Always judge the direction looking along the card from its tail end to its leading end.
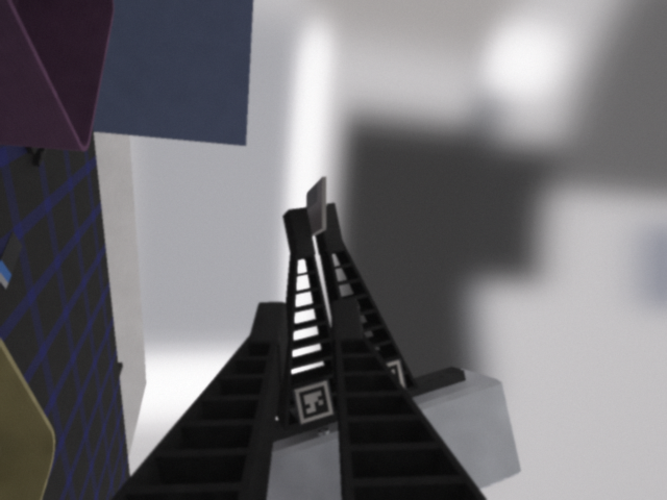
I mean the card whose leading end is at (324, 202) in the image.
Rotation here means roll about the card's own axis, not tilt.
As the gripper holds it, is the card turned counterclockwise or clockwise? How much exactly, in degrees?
12.2° counterclockwise

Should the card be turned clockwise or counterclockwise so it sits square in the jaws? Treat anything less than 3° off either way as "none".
clockwise
